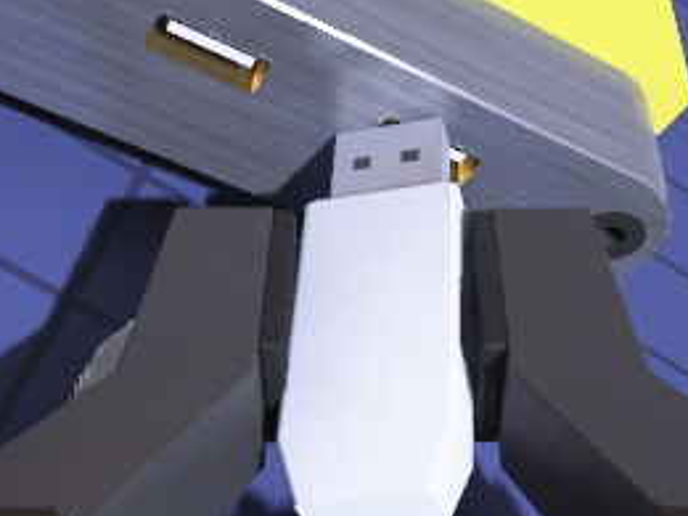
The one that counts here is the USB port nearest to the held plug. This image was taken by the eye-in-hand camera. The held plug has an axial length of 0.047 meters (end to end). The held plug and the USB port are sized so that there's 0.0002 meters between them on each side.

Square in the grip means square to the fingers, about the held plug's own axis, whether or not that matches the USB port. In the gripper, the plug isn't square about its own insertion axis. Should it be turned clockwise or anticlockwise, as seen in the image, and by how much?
clockwise, 14°
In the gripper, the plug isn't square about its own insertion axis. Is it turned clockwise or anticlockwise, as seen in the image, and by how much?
anticlockwise, 14°
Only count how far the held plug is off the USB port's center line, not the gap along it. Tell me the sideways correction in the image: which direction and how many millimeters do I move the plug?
Right, 3.5 mm
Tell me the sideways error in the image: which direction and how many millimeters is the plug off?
Left, 3.5 mm
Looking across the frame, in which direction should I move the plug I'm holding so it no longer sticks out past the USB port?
To the right.
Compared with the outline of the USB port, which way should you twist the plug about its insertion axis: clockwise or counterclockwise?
Twist it clockwise.
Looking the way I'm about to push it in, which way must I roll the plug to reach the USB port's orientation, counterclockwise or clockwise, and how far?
Clockwise, 45°.
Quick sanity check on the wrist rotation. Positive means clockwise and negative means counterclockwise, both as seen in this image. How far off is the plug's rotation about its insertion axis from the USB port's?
-45°
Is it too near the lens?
Yes
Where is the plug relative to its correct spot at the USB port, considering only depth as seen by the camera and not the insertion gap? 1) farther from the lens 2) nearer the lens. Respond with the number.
2
